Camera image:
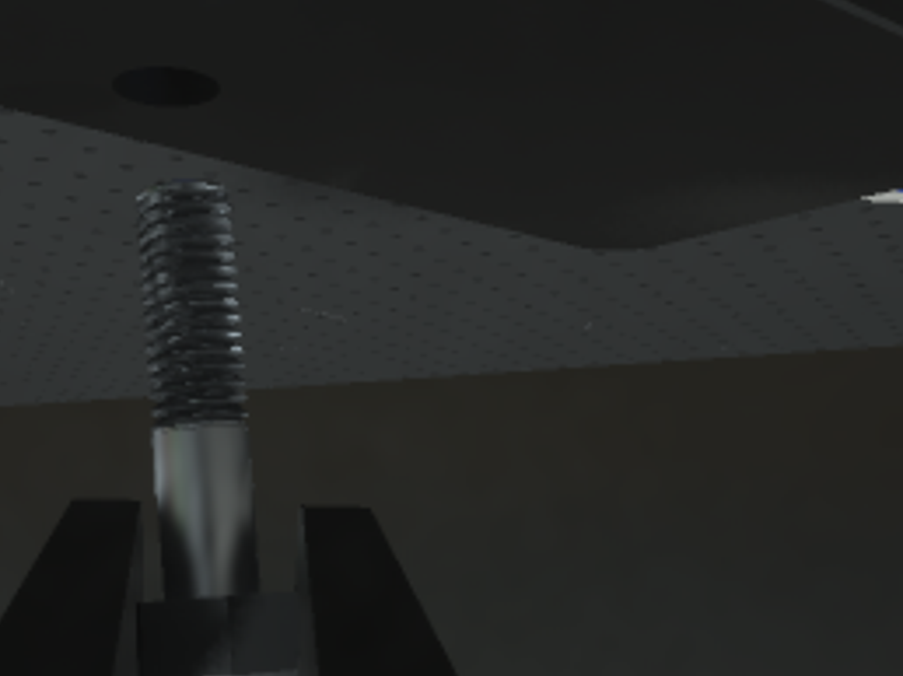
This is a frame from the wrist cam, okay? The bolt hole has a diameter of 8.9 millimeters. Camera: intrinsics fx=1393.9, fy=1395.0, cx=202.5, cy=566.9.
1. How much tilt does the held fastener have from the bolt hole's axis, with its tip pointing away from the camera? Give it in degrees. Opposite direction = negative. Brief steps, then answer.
If it were straight, the held fastener would be seen about 74° from end-on
It's seen about 74° from end-on
Its back end leans 74 - 74 = 0°
Answer: 0

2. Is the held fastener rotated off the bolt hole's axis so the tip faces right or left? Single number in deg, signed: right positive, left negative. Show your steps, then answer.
Tip at [183, 193]
30 mm back along its center line: [210, 565]
If it were straight, that would be at [171, 566]
The difference has a component of 39.0 px right
At about 12.51 px/mm, that's 39.0 / 12.51 = 3.1 mm
Its back end leans asin(3.1 / 30) = 6° that way, so its tip points left
Answer: -6

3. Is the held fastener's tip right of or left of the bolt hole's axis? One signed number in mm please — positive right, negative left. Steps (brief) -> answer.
Tip at [183, 193], bolt hole at [165, 87]
Gap along the axis ≈ 8.8 mm
Pushed straight in, it lands at [186, 85]
Its miss has a component of 20.5 px right
Scale that way ≈ 12.38 px/mm
Offset = 20.5 / 12.38 = 1.7 mm
Answer: 1.7
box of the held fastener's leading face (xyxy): [135, 178, 230, 207]
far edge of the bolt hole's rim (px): [165, 106]
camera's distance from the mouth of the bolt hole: 11.9 cm
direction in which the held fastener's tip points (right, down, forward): [-0.07, -1.00, 0.02]
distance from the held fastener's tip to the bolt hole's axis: 1.8 mm
